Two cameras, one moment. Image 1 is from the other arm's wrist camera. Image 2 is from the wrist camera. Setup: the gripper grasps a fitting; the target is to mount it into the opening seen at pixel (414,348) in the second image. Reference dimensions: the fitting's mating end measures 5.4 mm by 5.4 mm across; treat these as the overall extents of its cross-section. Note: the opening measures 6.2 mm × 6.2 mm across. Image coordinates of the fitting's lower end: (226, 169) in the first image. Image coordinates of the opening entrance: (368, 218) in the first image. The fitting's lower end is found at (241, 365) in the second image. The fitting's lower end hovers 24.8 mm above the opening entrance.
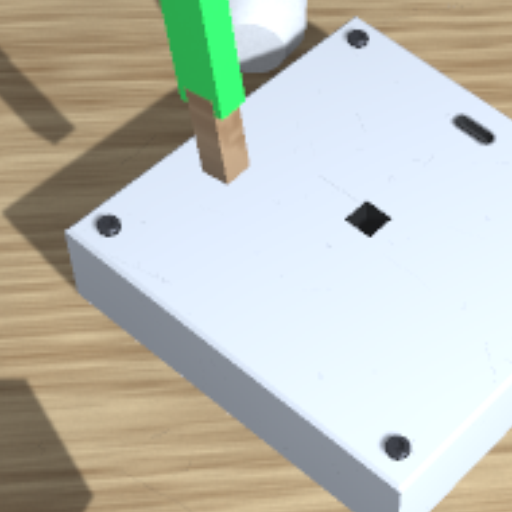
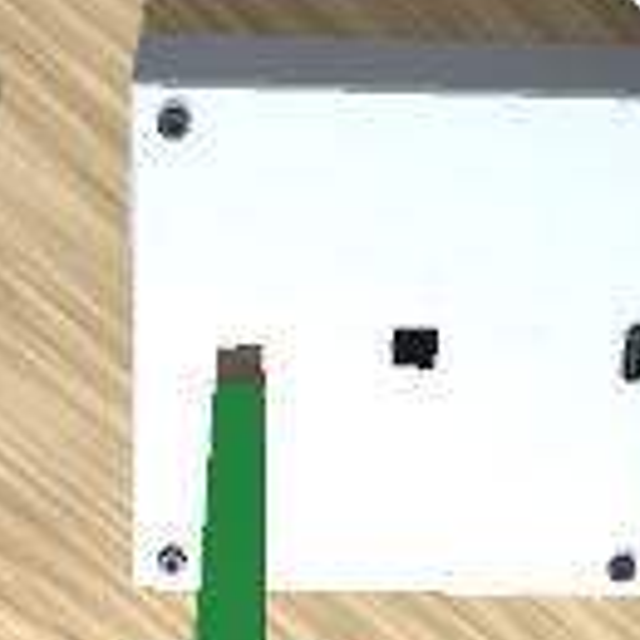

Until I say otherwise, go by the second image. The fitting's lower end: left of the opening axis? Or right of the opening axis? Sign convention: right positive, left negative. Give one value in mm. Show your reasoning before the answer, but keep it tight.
Tip at (241, 365), opening at (414, 348)
Gap along the axis ≈ 24.8 mm
Pushed straight in, it lands at (243, 273)
Its miss has a component of 164.4 px left
Scale that way ≈ 7.44 px/mm
Offset = 164.4 / 7.44 = 22.1 mm
Answer: -22.1

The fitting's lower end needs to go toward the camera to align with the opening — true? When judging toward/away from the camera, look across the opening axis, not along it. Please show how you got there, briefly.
The second image: tip at (241, 365), opening at (414, 348)
The first image: tip at (226, 169), opening at (368, 218)
Let g be the gap along the axis, d the offset away from the second image's camera, and s the offset to the right in the second image
s ≈ -22.1 mm
In the second image it looks -1.4 mm out along the axis: 0.49 g + 0.87 d + 0.09 s = -1.4
In the first image it looks 6.9 mm out along the axis: 0.63 g - 0.42 d + 0.65 s = 6.9
Solving: g = 24.9 mm, d = -13.3 mm
Answer: No

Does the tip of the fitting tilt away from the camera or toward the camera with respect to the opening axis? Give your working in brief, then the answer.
If it were straight, the fitting would be seen about 30° from end-on
It's seen about 23° from end-on
Its back end leans 30 - 23 = 7° toward the camera, so its tip points away from the camera
Answer: Away
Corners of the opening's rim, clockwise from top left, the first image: (344, 219), (366, 200), (392, 218), (369, 237)
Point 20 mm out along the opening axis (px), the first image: (371, 145)
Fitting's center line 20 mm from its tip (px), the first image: (208, 76)
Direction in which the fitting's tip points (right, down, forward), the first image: [-0.01, 0.63, 0.78]
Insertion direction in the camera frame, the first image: [-0.11, 0.57, 0.81]
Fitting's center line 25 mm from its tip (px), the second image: (238, 459)
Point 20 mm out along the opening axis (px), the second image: (428, 425)
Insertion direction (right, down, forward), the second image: [-0.02, -0.43, 0.90]
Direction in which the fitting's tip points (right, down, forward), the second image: [-0.02, -0.32, 0.95]
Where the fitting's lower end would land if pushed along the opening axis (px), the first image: (233, 262)

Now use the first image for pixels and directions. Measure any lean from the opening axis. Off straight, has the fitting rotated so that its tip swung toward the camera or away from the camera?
Toward the camera

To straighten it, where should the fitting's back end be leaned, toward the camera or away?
It should be leaned toward the camera.
